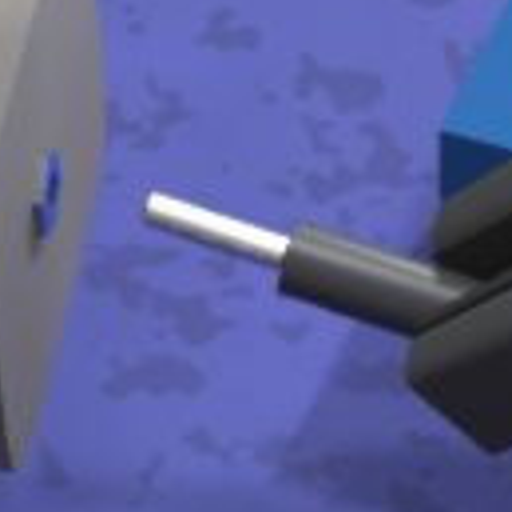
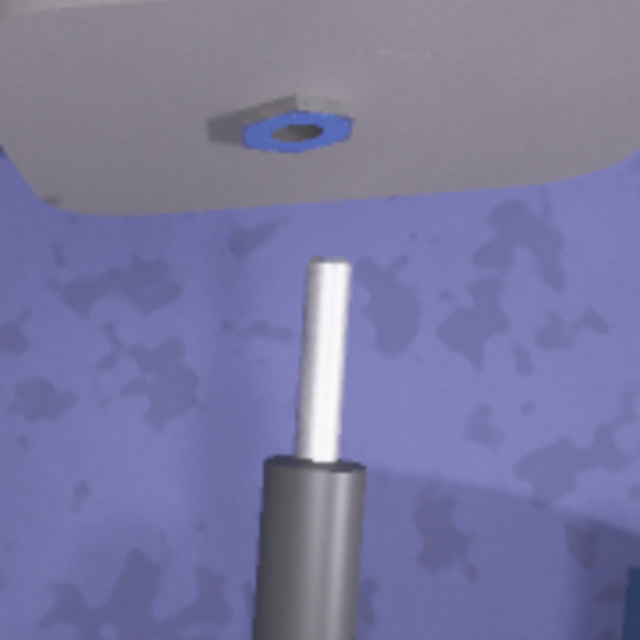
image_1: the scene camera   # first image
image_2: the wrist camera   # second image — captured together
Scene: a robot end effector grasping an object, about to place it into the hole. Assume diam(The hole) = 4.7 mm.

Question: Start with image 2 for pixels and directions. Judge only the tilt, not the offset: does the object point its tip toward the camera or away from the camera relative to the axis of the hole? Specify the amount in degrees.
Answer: 11° toward
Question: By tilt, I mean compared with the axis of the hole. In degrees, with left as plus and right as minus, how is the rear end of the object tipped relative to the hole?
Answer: +9°
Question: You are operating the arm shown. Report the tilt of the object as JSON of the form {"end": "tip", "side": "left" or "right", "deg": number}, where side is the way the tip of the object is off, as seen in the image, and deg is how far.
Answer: {"end": "tip", "side": "right", "deg": 9}
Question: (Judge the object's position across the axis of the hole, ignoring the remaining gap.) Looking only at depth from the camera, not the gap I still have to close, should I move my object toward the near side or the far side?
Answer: Toward the near side.
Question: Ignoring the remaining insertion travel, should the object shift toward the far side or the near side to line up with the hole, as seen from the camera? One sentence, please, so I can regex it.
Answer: It should shift toward the near side.
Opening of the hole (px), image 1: (52, 192)
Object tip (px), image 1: (144, 207)
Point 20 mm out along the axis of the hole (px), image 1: (220, 206)
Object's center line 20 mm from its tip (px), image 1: (304, 262)
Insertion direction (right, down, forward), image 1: [-0.99, -0.08, 0.12]
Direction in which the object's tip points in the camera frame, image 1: [-0.95, -0.32, 0.08]
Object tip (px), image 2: (329, 257)
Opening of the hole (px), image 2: (296, 133)
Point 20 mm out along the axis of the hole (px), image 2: (316, 361)
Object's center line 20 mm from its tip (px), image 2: (313, 486)
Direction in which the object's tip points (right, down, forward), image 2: [0.07, -1.00, 0.01]
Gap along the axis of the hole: 10.4 mm
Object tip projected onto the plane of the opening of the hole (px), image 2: (319, 144)
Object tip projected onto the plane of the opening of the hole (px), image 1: (57, 200)
